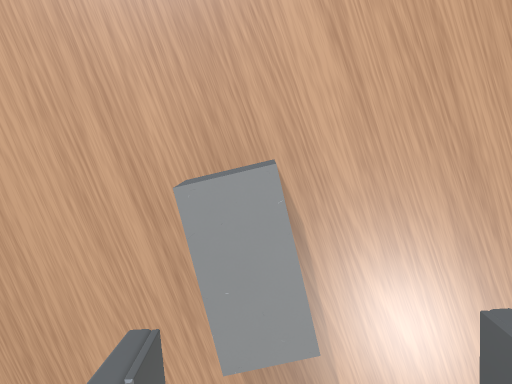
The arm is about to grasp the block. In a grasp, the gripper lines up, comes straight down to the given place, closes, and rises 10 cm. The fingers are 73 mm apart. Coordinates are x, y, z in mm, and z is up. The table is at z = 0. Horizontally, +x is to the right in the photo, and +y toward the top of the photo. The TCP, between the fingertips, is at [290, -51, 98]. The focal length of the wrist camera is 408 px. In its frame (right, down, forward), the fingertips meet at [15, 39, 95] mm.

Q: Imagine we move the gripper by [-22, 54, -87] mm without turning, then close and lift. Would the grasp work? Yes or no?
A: No

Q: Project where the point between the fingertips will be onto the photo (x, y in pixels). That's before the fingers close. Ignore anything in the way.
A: [242, 127]

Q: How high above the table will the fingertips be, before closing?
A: 11 mm

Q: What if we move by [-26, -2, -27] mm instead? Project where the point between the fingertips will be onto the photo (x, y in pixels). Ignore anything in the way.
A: [219, 315]

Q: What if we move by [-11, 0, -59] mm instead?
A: [268, 273]

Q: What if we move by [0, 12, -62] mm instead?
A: [298, 239]
